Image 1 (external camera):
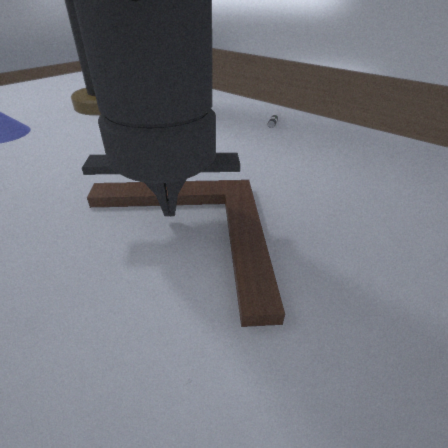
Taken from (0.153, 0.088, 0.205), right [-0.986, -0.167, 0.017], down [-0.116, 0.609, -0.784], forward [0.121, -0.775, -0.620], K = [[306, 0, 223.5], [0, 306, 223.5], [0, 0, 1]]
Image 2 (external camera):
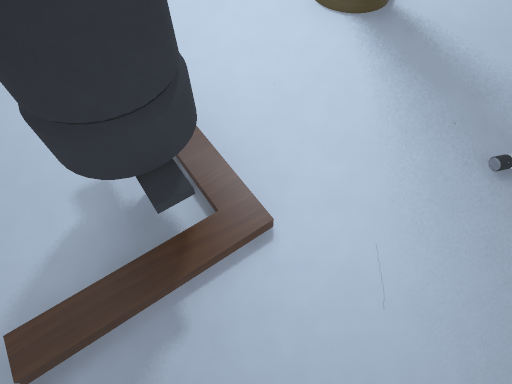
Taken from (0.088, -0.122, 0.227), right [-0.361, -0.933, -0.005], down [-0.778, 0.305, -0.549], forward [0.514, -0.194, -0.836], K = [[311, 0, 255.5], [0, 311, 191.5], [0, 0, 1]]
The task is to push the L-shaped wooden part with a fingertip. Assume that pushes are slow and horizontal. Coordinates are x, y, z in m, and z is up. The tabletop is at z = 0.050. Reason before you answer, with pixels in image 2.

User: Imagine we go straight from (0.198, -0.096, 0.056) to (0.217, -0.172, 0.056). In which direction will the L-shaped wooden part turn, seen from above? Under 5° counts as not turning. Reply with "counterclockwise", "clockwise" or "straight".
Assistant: Center of mass: (173, 210)
Path: (155, 218) to (257, 161)
Looking along the push, its line passes 0.001 m left of the center of mass.
That leaves almost no lever to turn it.
Answer: straight
